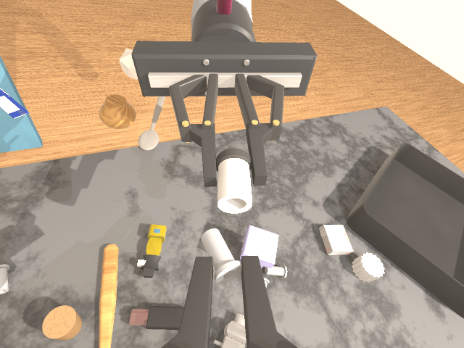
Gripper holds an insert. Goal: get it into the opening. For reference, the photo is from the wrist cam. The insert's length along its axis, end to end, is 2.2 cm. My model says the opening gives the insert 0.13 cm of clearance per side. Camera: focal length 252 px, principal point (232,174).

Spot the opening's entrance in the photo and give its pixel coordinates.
(234,204)
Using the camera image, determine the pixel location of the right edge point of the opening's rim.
(245,204)
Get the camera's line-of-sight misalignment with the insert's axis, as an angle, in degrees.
57°
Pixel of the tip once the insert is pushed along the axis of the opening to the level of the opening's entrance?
(211,197)
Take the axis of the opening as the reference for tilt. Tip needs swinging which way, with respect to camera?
Toward the camera.
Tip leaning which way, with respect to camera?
Away from the camera.
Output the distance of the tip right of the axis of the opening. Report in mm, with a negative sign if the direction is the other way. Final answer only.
-12.9
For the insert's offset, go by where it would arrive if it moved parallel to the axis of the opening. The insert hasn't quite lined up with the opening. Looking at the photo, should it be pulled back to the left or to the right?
It should be pulled back to the right.
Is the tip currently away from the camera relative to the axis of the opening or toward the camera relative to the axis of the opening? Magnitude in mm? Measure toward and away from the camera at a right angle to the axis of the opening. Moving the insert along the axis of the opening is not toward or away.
Toward, 7.2 mm
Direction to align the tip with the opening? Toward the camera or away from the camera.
Away
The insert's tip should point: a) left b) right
b
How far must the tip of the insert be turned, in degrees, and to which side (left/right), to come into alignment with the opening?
25 degrees, right
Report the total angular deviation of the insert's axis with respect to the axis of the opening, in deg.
26°
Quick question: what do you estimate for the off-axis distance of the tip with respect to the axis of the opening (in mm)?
14.8 mm
